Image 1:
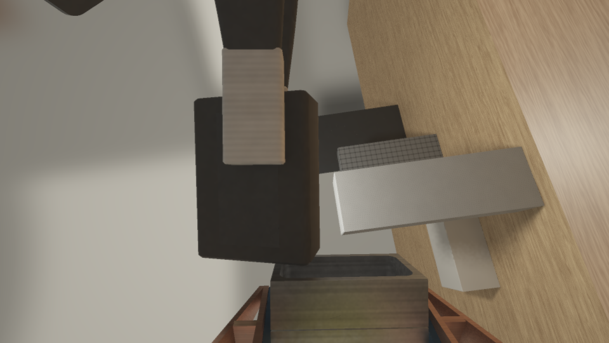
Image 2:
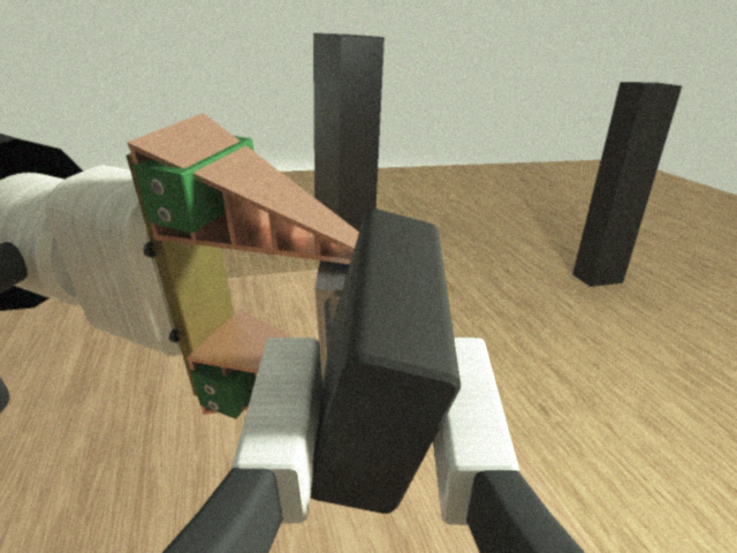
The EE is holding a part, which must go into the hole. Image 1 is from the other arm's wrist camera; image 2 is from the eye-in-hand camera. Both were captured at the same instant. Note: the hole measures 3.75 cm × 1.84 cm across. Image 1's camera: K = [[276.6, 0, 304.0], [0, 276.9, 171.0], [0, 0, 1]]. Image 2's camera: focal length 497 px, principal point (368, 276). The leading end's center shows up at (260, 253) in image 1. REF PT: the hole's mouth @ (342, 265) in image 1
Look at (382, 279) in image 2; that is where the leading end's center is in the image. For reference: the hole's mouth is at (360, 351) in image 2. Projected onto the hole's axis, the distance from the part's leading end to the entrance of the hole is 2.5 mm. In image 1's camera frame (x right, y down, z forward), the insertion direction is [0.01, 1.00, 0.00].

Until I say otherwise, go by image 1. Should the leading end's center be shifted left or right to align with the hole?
right

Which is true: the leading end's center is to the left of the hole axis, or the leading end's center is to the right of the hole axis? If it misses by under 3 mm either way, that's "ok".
left

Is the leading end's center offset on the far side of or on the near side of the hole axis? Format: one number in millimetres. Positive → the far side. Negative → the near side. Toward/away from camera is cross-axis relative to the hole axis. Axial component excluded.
5.9

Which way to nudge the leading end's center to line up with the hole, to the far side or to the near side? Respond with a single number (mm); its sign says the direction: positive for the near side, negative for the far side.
5.9

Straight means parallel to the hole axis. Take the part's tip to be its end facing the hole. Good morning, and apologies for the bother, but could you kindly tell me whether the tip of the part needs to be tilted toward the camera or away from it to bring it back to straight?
Toward

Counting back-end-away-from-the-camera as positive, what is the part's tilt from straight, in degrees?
-2 degrees

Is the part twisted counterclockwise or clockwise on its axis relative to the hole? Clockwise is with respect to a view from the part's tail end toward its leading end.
clockwise

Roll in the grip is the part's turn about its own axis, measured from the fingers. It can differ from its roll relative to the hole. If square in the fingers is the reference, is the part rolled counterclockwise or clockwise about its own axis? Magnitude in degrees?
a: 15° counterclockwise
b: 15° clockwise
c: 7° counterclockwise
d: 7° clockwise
b
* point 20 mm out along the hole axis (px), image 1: (342, 199)
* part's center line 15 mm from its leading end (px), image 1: (259, 207)
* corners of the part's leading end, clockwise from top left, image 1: (198, 257), (225, 243), (318, 248), (307, 266)
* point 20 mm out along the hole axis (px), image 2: (358, 407)
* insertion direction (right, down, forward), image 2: [0.01, -0.55, 0.83]
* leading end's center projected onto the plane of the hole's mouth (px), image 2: (382, 273)
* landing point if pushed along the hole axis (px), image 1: (261, 260)

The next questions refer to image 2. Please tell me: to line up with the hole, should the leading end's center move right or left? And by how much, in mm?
5.5 mm left

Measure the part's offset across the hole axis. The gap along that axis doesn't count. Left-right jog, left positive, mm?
5.5 mm

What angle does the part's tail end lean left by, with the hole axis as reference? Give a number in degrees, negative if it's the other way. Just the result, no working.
2

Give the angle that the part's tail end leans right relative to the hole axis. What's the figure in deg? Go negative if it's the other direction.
-2
